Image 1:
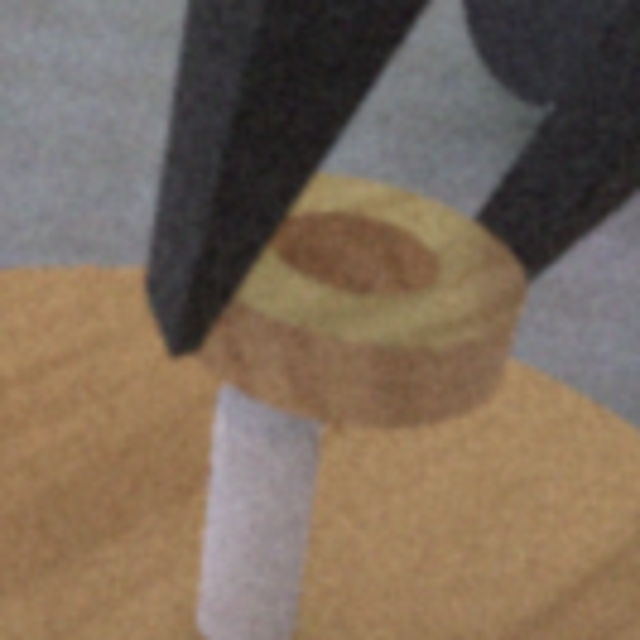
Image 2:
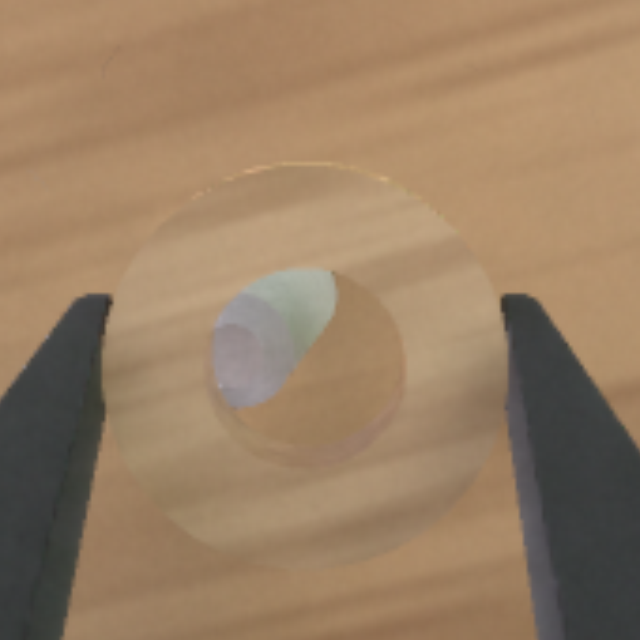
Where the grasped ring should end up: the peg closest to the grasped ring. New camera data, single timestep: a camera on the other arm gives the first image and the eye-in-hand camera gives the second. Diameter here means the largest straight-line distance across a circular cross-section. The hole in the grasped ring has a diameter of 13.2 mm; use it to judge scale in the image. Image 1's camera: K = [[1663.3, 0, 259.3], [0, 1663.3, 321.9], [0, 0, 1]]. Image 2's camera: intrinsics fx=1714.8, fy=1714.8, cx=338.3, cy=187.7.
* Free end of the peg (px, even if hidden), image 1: [274, 384]
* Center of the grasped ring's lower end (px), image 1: [336, 333]
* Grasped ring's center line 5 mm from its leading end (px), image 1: [349, 277]
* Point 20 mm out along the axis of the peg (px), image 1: [300, 160]
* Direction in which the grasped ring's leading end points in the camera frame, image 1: [-0.17, 0.85, 0.50]
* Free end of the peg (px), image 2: [230, 355]
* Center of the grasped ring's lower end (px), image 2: [307, 352]
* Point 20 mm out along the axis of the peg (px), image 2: [167, 423]
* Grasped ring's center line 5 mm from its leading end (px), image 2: [306, 363]
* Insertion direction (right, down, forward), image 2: [0.13, -0.11, 0.99]
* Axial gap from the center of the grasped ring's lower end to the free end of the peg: 2.6 mm
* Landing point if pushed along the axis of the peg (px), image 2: [312, 344]
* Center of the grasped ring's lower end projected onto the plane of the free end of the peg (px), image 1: [333, 359]
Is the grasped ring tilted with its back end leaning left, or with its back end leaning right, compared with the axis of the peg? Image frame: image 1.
Right
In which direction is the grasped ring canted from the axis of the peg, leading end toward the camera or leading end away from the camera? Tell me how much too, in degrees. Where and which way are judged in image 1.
7° toward
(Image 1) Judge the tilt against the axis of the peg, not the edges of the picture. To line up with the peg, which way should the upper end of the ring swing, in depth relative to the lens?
Toward the lens
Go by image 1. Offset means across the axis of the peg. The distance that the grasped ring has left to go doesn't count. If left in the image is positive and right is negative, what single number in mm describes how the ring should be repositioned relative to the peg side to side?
+4.3 mm
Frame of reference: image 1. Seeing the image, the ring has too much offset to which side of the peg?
The right
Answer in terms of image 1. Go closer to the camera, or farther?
Closer.
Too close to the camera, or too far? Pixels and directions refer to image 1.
Too far.
